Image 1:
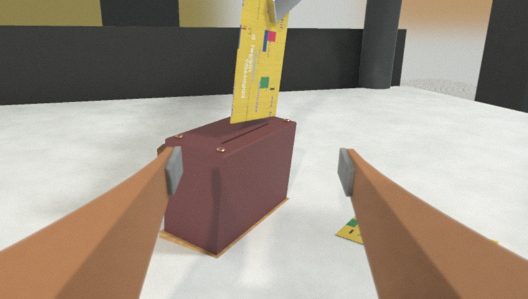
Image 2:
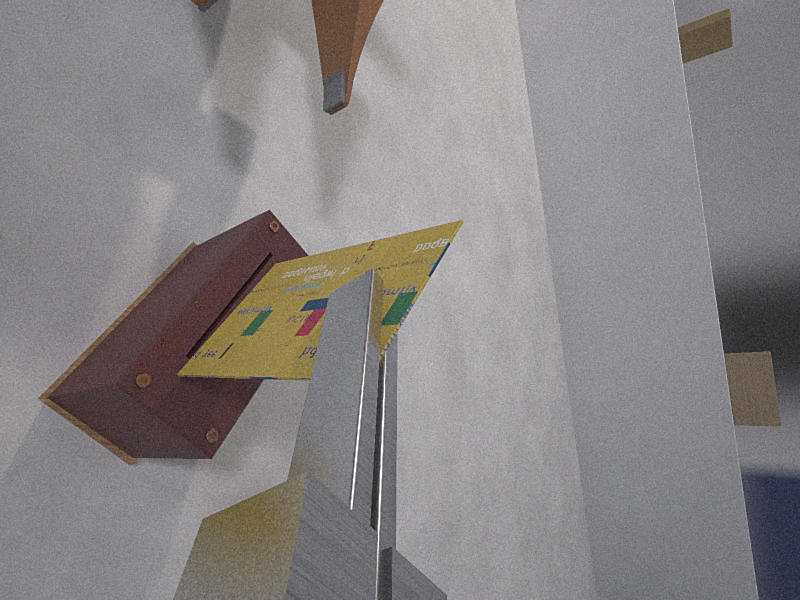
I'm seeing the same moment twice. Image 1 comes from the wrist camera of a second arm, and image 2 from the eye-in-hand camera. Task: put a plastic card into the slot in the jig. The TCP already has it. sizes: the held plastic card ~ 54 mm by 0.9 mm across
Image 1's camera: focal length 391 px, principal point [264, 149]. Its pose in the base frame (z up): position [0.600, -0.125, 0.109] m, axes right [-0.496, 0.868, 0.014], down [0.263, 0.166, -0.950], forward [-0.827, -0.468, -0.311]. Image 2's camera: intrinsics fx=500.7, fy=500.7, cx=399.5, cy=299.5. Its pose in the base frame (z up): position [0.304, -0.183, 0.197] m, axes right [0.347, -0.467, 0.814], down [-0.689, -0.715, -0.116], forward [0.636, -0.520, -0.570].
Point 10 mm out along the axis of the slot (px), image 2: [249, 295]

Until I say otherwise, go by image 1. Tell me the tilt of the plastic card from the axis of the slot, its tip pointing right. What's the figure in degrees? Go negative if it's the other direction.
-1
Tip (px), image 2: [231, 315]
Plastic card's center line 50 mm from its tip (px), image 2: [322, 303]
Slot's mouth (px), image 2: [233, 300]

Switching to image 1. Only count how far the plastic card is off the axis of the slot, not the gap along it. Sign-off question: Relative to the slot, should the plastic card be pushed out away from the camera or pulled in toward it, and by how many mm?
In toward the camera, 7.7 mm

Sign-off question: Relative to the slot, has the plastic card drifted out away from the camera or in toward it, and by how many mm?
Out away from the camera, 7.7 mm
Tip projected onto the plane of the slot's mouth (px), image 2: [220, 318]

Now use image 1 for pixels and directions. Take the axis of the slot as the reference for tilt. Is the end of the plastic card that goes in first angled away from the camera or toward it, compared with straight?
toward

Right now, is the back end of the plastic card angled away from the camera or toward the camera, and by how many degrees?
Away from the camera, 6 degrees
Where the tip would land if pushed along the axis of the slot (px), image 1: [253, 129]
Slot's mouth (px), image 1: [247, 132]
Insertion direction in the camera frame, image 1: [-0.10, 0.93, 0.36]
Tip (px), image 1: [254, 119]
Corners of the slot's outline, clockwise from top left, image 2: [269, 252], [272, 256], [190, 358], [186, 354]
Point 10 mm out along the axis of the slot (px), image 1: [248, 117]
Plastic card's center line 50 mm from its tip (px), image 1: [264, 38]

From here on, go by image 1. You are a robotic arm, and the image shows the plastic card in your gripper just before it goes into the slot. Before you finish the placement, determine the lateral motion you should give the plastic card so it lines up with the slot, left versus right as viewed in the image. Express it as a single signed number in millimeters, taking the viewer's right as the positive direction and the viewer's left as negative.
-4.1 mm

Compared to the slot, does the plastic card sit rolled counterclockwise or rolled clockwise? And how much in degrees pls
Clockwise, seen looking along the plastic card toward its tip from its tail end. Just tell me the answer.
Clockwise, 1°
